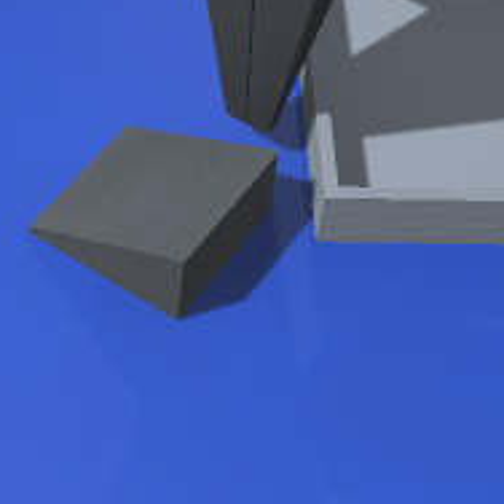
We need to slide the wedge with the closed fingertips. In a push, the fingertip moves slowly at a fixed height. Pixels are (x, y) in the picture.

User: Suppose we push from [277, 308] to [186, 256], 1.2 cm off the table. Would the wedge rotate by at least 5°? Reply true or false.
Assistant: true

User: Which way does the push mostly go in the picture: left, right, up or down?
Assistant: left
